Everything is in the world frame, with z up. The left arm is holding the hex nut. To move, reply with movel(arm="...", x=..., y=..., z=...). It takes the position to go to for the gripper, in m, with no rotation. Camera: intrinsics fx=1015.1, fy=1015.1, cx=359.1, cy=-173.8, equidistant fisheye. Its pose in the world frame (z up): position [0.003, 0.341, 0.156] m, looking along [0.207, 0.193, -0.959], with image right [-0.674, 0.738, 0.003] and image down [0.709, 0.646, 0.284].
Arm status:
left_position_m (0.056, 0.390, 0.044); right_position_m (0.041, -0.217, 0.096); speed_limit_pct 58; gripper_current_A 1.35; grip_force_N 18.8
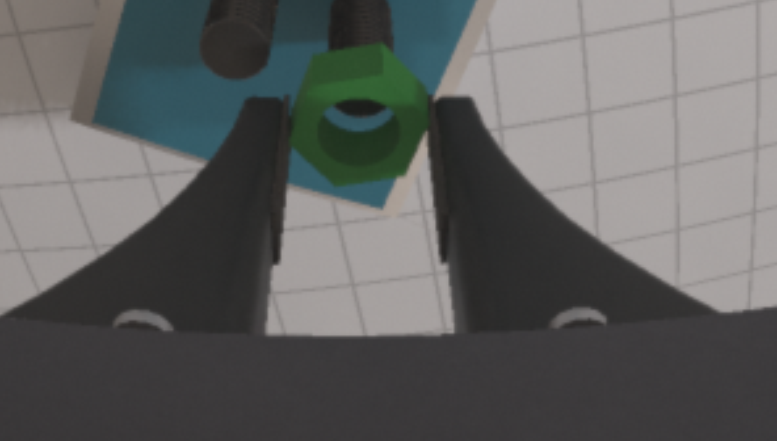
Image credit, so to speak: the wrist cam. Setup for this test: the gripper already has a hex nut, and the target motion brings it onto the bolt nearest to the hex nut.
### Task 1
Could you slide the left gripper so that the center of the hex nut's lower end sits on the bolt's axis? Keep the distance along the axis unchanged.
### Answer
movel(arm="left", x=0.056, y=0.390, z=0.044)
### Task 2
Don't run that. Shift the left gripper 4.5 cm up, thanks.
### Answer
movel(arm="left", x=0.056, y=0.390, z=0.089)
